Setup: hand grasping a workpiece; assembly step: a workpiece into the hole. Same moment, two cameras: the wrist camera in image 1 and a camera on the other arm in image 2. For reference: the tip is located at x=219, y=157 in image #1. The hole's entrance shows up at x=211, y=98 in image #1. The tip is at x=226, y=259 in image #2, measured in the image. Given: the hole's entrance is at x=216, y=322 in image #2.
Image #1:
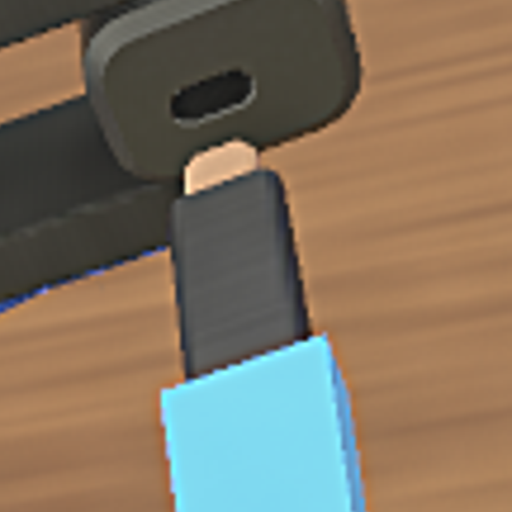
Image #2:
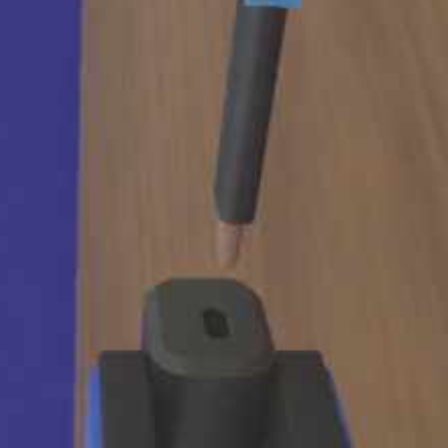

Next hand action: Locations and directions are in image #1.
It's lined up and straight, so push it straight in.
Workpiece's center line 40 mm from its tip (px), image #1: x=263, y=455
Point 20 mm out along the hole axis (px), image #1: x=230, y=224
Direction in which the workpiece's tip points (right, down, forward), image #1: [0.01, -0.68, 0.73]
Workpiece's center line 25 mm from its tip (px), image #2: x=254, y=57
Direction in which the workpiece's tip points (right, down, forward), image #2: [-0.01, 0.75, 0.66]
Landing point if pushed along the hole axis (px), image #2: x=217, y=322
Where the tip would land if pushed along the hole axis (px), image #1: x=210, y=99
